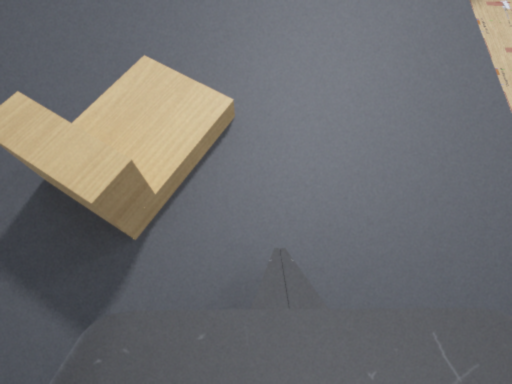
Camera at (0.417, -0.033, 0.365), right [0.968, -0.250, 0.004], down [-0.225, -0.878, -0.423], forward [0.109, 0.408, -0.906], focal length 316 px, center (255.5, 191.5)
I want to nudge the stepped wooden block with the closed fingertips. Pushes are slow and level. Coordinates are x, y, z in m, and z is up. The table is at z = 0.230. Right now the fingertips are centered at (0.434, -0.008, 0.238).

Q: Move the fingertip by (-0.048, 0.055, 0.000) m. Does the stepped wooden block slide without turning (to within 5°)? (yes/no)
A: yes

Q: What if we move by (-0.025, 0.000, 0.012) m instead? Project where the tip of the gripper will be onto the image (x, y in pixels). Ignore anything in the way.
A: (216, 270)

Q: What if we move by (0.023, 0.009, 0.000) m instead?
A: (325, 227)

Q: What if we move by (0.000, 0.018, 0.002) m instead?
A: (267, 218)
